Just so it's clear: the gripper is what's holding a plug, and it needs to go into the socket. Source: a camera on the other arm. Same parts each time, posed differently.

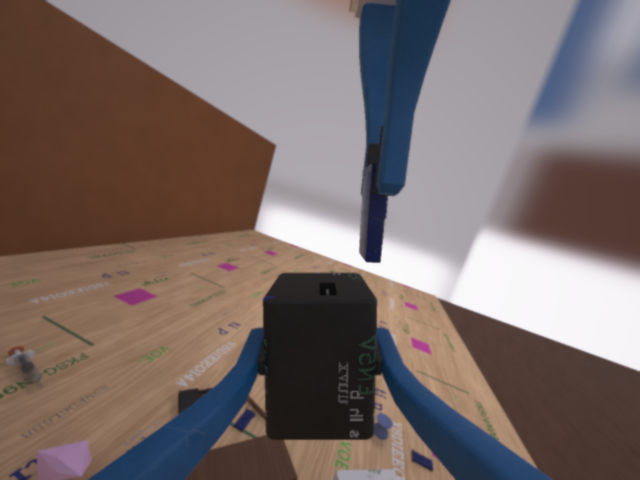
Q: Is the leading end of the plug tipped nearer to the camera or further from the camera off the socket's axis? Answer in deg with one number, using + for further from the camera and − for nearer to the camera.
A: 3

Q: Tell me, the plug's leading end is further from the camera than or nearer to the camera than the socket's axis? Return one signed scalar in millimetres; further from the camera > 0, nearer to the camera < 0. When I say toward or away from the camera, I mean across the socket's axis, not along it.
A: 0

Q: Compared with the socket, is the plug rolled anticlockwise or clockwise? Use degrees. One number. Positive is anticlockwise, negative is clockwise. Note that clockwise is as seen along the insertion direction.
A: 0

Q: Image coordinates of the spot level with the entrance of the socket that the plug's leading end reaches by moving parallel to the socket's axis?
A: [368, 290]

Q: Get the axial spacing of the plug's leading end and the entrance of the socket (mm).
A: 10 mm

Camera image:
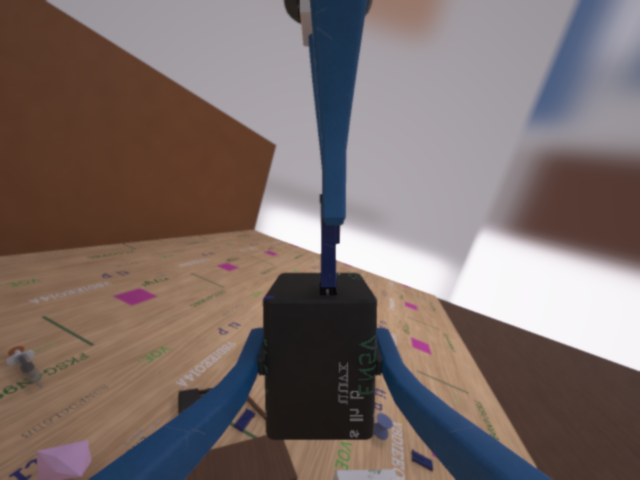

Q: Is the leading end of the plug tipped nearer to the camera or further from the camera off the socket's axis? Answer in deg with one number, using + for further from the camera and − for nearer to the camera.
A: 0

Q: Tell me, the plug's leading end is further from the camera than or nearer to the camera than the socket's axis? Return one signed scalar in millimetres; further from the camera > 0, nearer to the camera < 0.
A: 0

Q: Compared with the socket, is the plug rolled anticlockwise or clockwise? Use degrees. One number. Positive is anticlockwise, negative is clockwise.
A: 0

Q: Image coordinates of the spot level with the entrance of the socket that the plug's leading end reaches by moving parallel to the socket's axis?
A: [327, 288]

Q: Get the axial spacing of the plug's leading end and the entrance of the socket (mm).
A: 2 mm

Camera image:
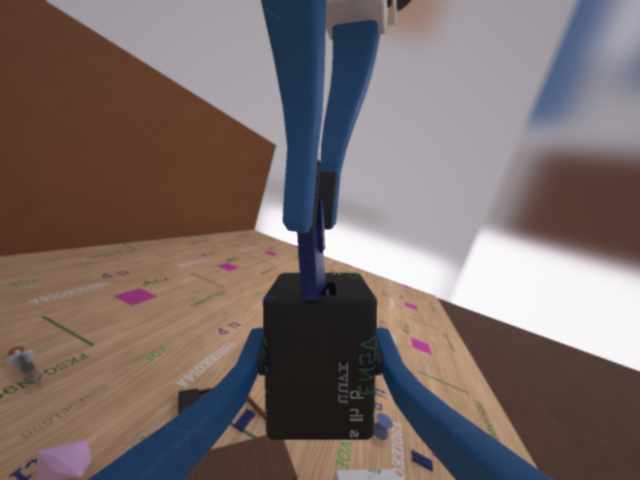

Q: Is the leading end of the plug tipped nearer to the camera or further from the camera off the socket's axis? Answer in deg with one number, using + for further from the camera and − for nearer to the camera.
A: 2

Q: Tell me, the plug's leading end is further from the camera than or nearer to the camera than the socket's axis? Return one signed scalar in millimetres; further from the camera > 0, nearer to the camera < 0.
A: -6

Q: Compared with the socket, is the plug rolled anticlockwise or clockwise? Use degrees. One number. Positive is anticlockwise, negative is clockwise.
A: -11

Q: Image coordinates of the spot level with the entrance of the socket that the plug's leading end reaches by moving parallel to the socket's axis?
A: [314, 294]

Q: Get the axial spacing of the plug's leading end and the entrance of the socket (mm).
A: 1 mm

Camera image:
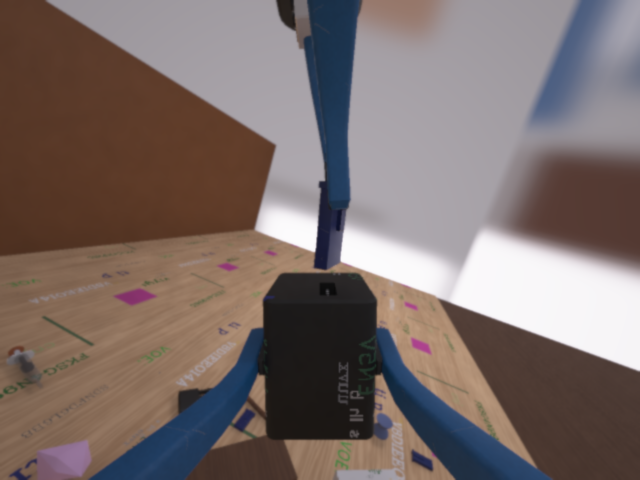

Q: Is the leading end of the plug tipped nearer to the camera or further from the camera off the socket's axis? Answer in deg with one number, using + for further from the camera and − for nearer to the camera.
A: 3

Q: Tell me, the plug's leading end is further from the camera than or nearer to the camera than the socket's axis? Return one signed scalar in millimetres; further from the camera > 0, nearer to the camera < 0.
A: 5

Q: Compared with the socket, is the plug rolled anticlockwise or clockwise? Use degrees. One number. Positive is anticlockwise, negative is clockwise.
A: -24

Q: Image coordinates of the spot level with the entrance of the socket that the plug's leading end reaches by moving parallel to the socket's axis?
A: [327, 284]

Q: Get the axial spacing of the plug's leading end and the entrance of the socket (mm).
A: 6 mm

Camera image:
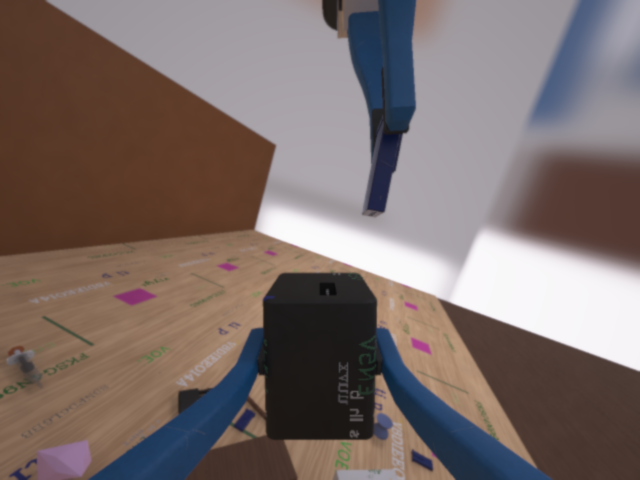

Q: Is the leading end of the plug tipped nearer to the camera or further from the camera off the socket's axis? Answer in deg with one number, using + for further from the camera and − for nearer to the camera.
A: -7

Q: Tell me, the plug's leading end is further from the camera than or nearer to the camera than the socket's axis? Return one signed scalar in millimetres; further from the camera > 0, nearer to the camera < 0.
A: -5

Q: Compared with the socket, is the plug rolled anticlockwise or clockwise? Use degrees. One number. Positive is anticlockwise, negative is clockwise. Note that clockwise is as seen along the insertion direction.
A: -3

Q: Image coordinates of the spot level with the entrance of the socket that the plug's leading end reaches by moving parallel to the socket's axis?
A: [370, 295]

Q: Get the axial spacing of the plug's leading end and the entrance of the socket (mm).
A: 23 mm

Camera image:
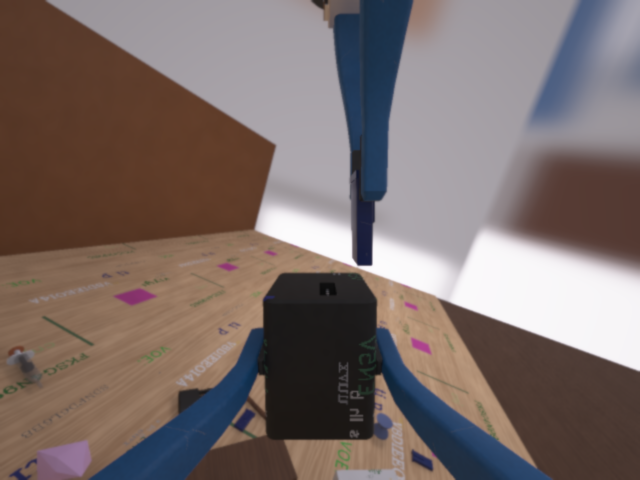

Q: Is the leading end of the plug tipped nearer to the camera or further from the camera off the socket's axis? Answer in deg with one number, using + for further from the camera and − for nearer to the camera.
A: 0

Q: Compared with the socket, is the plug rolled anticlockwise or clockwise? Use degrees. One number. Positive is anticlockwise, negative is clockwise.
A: 0

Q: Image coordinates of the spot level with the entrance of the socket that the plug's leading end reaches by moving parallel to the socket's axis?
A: [360, 288]

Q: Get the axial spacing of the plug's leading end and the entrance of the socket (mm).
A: 8 mm

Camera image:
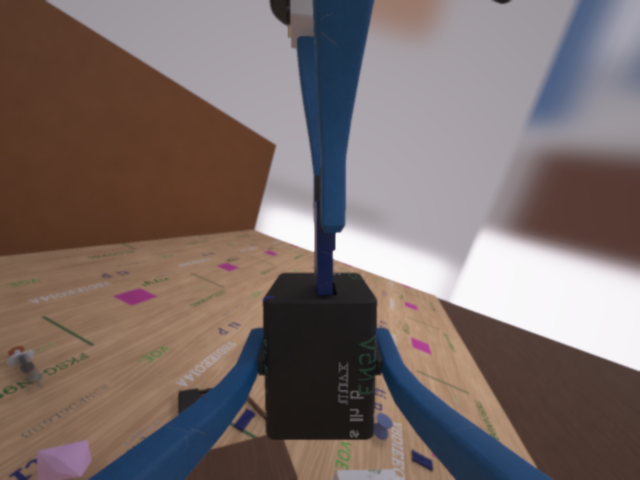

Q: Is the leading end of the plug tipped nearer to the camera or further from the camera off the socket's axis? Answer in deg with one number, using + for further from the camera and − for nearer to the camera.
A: 1

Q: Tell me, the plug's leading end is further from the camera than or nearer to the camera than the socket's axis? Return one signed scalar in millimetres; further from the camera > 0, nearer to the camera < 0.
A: -1

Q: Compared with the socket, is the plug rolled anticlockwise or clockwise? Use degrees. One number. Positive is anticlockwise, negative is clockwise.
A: 6

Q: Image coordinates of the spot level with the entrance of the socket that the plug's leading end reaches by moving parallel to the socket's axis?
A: [322, 289]

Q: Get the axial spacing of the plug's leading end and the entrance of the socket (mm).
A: 0 mm

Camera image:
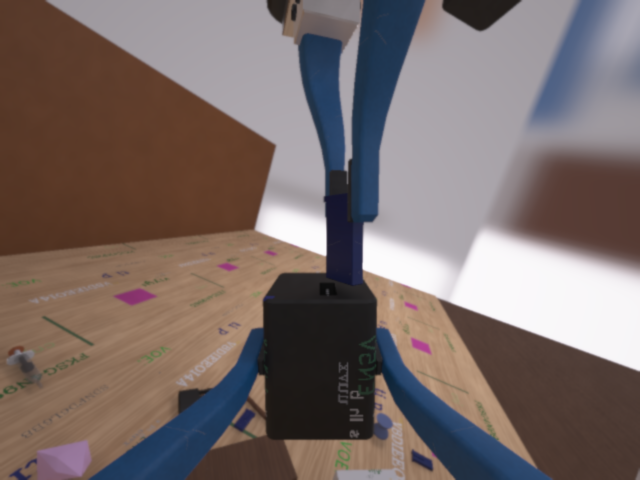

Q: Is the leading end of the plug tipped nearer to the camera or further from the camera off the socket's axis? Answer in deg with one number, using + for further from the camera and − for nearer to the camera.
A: -2

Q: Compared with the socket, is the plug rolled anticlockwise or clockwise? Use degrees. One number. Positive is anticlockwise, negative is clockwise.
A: 35

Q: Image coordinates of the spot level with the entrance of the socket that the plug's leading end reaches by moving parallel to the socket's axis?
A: [343, 288]

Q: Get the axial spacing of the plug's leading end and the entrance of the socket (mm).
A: 2 mm
